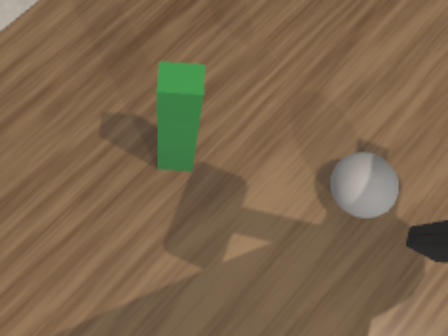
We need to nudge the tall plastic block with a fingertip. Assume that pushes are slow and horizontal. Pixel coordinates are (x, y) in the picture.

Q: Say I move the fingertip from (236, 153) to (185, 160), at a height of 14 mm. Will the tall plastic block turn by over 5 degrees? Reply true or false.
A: true

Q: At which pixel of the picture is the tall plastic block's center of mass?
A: (178, 124)
